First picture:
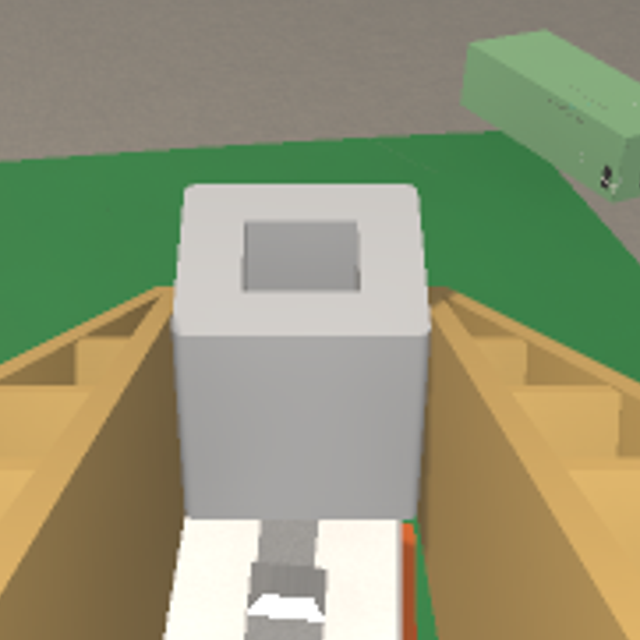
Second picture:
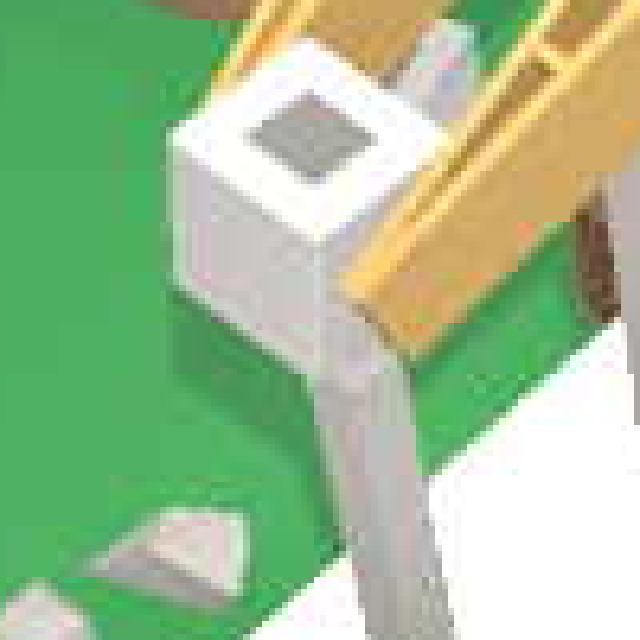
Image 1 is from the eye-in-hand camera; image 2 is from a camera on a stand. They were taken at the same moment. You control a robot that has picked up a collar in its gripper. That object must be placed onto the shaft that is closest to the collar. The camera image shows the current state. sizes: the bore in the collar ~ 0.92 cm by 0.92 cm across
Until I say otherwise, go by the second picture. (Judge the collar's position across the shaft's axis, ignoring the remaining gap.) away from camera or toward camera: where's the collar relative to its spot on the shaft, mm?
toward camera, 1.7 mm
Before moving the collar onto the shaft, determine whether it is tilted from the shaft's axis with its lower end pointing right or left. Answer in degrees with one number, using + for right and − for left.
-9
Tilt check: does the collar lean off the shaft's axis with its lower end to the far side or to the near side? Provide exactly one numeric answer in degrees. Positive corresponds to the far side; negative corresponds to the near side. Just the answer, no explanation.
-1
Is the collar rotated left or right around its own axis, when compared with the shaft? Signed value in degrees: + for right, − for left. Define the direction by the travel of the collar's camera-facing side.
3
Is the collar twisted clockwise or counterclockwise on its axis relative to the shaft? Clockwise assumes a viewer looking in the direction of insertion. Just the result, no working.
counterclockwise
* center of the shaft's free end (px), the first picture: (288, 580)
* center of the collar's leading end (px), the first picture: (301, 441)
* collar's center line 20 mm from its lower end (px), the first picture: (301, 261)
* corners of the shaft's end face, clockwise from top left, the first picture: (265, 562), (314, 566), (312, 599), (262, 595)
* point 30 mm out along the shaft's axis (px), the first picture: (315, 302)
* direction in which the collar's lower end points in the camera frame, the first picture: [0.00, 0.73, 0.68]
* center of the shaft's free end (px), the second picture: (349, 347)
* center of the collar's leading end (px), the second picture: (309, 280)
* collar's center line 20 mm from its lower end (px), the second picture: (311, 142)
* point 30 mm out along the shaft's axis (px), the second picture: (307, 158)
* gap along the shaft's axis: 13.8 mm
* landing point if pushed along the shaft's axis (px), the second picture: (328, 365)
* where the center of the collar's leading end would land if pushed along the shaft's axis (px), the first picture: (289, 559)
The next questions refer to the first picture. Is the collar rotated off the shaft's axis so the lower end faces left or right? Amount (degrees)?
right, 4°
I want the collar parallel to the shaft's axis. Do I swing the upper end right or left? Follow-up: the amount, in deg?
right, 4°
